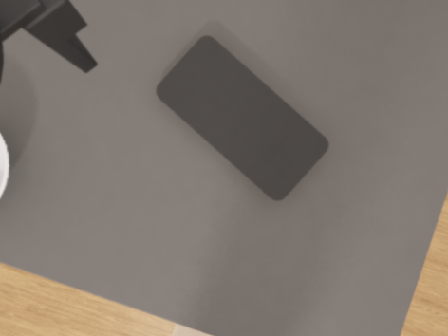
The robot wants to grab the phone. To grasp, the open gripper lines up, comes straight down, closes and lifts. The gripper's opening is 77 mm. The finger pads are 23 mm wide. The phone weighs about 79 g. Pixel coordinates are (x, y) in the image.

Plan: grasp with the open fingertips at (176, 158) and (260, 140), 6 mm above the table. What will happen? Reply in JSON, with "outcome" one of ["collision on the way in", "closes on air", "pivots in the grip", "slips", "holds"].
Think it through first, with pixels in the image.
Way in: a finger hits the phone at (272, 149).
Answer: {"outcome": "collision on the way in"}
